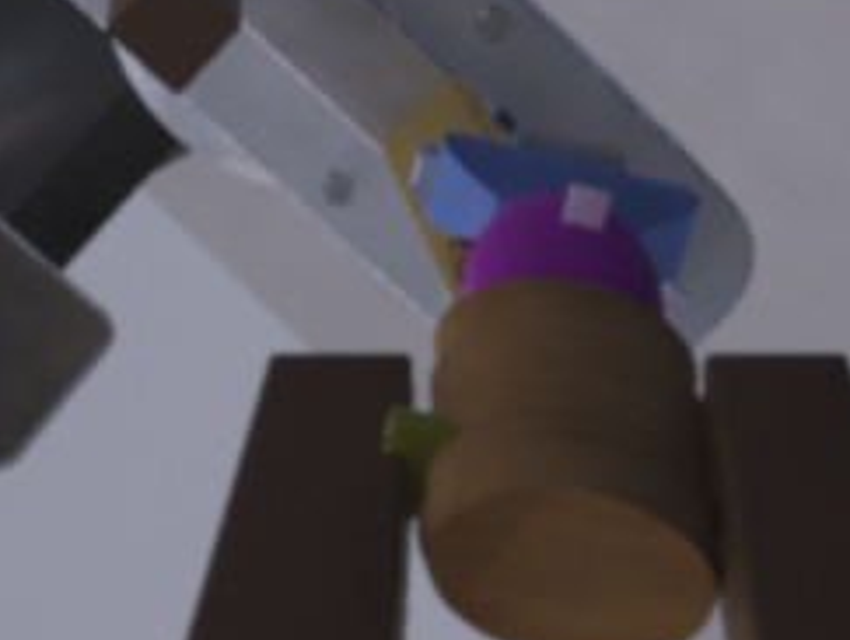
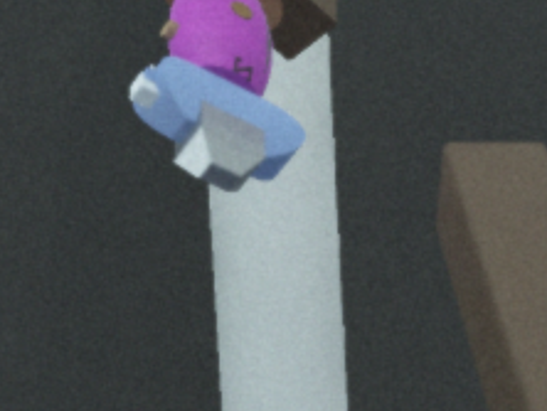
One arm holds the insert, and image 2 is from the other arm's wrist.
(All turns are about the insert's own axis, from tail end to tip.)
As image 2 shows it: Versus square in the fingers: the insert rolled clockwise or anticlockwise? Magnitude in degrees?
anticlockwise, 13.9 degrees
